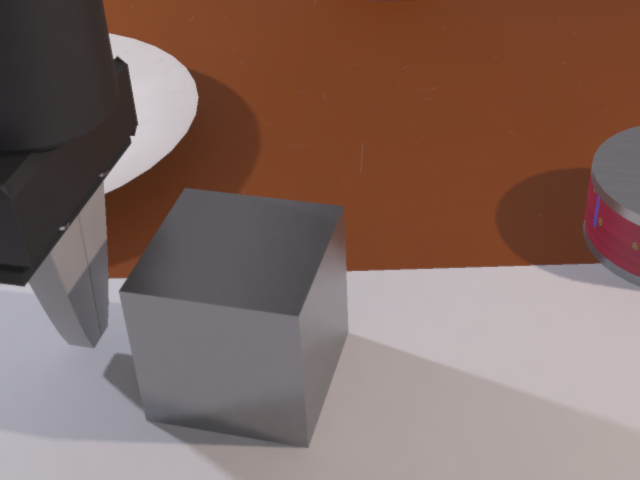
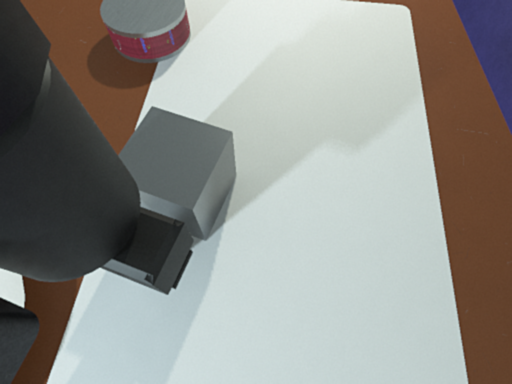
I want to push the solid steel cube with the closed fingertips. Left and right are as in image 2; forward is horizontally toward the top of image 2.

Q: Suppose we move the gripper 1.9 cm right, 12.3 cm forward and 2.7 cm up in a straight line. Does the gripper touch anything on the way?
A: Yes
